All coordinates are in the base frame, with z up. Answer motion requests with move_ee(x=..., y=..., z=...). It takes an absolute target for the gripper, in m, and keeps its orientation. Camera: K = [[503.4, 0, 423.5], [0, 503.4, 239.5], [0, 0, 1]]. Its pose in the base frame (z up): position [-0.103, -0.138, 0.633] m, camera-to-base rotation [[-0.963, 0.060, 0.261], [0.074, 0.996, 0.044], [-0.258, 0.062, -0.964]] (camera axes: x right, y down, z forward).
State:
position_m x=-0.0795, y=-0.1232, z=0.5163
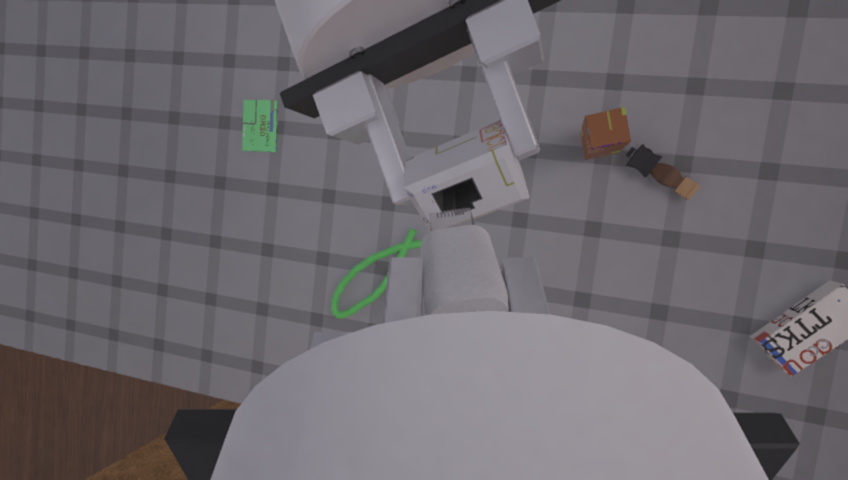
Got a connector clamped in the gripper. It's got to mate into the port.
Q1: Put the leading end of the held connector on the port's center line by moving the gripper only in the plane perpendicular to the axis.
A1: move_ee(x=-0.0818, y=-0.1239, z=0.5164)
